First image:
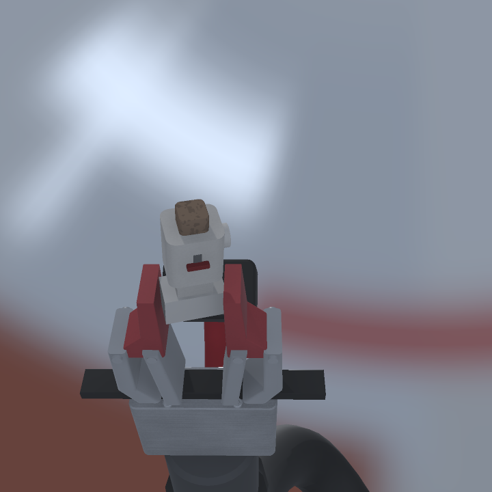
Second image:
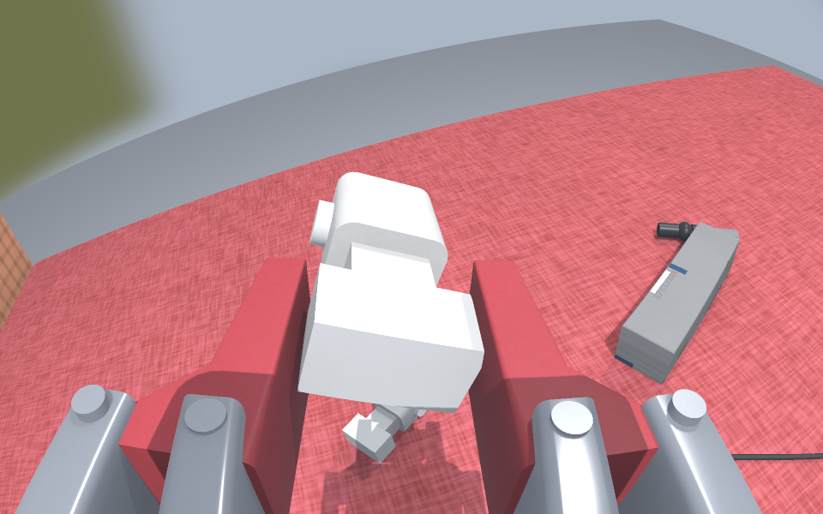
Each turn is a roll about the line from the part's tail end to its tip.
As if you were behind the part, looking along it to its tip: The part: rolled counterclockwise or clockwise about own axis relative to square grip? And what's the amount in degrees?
Clockwise, 16.2°
